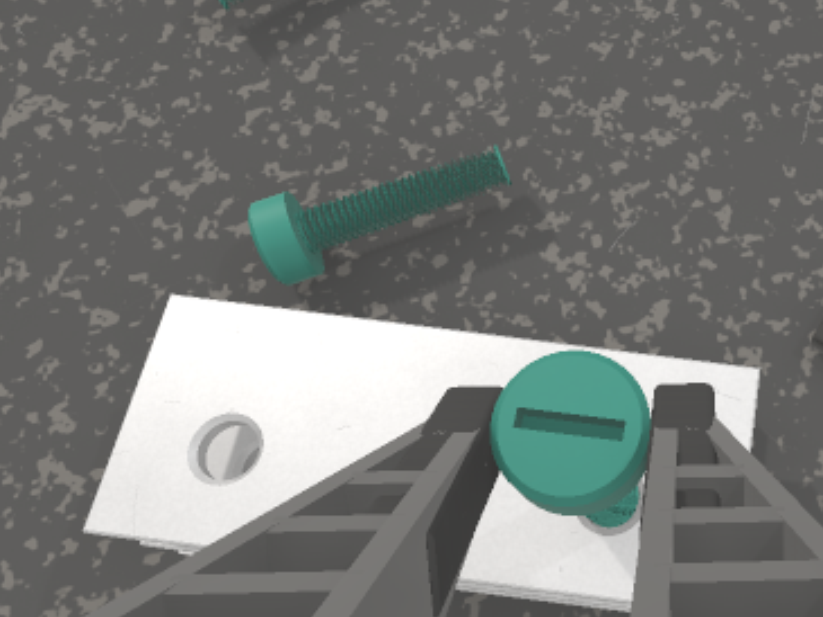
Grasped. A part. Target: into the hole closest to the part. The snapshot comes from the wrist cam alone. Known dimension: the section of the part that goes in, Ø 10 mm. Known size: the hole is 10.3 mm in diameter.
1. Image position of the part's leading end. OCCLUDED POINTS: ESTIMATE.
[610, 498]
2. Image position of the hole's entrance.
[610, 498]
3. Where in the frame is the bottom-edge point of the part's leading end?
[608, 527]
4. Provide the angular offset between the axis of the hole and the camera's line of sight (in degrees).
11
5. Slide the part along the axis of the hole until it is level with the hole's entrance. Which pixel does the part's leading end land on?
[610, 498]
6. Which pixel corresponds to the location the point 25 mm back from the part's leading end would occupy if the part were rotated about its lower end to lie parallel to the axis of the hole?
[595, 469]
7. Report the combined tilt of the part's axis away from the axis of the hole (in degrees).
0
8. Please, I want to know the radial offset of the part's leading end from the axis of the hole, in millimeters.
0.1
